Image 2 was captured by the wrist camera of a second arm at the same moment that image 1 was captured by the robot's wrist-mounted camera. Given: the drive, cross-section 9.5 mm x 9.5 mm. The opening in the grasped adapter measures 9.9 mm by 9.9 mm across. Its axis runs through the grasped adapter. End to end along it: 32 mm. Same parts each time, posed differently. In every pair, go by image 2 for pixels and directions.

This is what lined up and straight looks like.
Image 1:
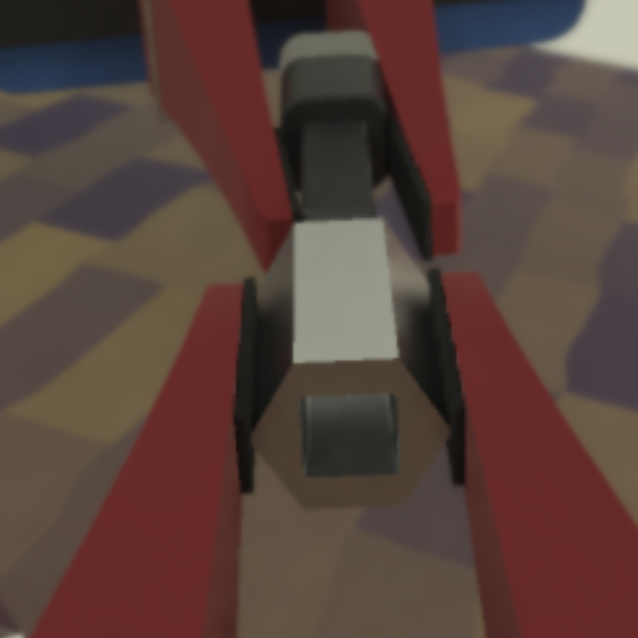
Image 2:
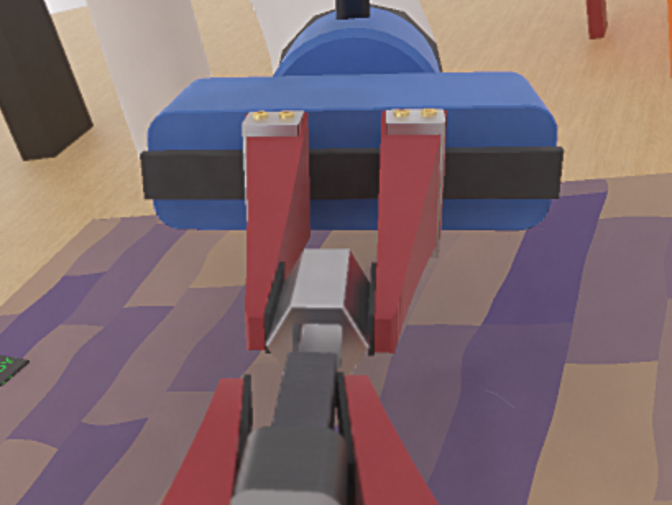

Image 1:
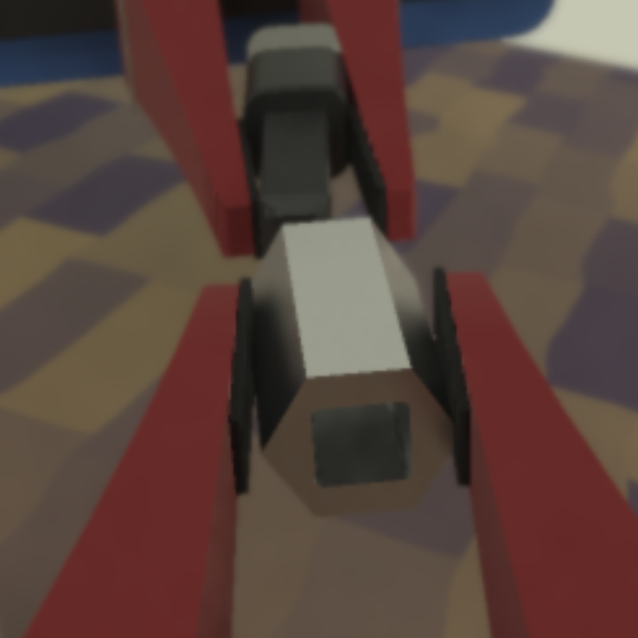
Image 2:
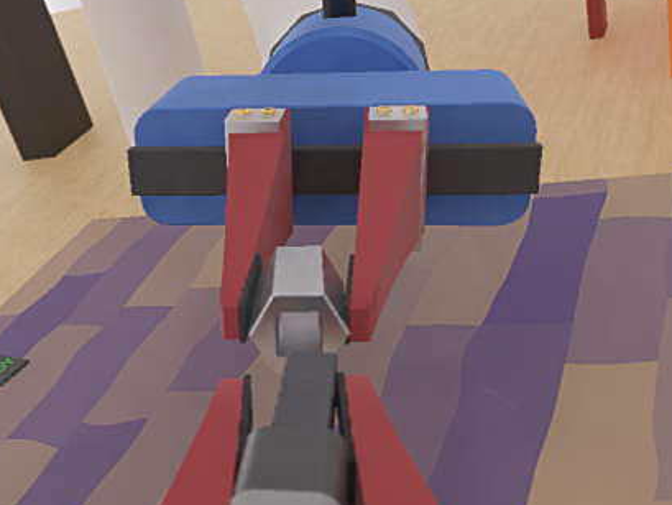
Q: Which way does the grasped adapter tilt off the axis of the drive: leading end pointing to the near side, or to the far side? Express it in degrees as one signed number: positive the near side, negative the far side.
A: 3.6
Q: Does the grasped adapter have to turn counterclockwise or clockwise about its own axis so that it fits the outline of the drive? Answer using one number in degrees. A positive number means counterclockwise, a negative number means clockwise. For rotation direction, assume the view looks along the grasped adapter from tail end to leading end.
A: 0.0
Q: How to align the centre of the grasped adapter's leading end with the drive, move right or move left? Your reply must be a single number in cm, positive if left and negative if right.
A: -0.41
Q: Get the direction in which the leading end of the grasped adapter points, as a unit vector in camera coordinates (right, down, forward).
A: [-0.06, 0.40, -0.92]
